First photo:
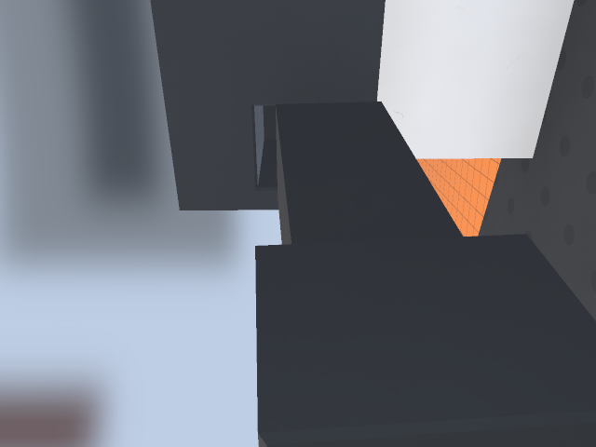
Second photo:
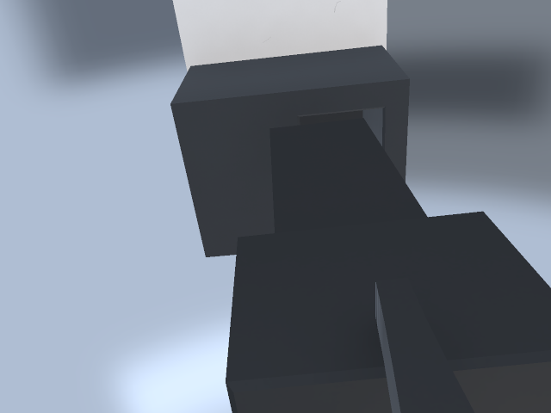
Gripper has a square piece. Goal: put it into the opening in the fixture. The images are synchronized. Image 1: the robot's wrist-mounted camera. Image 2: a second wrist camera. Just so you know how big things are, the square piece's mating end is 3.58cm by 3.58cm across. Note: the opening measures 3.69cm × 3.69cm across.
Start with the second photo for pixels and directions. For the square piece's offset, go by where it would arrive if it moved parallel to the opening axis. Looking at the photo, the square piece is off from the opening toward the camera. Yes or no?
Yes

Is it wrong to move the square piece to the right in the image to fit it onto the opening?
No

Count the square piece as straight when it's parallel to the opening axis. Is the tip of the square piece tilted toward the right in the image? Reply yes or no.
no

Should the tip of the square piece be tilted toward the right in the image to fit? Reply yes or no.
yes

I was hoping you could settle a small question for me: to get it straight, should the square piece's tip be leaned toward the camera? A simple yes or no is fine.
Yes
